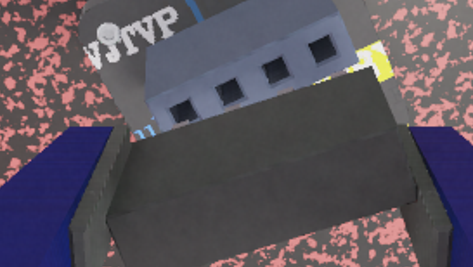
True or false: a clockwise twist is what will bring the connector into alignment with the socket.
False
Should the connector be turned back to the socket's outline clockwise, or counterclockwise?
counterclockwise
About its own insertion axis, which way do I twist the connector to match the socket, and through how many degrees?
Counterclockwise, through 6 degrees.
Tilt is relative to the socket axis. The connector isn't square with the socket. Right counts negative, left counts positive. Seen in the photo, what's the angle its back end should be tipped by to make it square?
-5°
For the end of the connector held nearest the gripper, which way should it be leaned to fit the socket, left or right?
right
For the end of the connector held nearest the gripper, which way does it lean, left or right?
left
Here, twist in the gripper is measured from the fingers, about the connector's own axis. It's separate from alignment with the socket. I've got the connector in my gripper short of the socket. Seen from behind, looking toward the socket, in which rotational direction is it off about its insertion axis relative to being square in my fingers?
Counter-clockwise
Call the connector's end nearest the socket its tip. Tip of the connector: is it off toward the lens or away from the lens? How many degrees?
Away from the lens, 5°
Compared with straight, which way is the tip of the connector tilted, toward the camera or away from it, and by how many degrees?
Away from the camera, 5°
